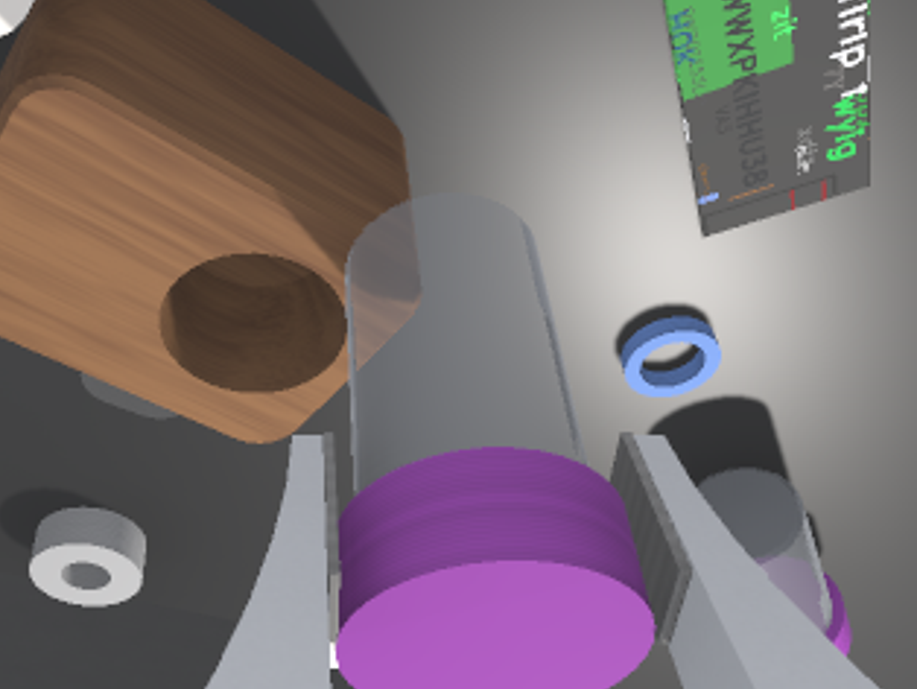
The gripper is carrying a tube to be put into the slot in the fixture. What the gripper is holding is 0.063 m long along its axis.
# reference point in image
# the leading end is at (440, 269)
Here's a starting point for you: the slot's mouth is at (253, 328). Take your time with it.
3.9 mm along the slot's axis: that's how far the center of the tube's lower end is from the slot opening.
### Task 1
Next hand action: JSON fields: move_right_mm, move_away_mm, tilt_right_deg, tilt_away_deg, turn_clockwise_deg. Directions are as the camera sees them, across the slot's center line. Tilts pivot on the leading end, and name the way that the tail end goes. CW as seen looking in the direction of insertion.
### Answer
{"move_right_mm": -29.1, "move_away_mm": 13.5, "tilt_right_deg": 0, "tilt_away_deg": 0, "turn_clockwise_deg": 0}
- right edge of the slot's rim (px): (347, 323)
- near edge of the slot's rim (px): (243, 253)
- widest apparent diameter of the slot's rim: 188 px
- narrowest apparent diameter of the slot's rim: 139 px
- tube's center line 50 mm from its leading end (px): (478, 547)
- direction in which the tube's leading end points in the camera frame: [0.00, -0.77, 0.64]
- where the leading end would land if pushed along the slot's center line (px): (438, 252)
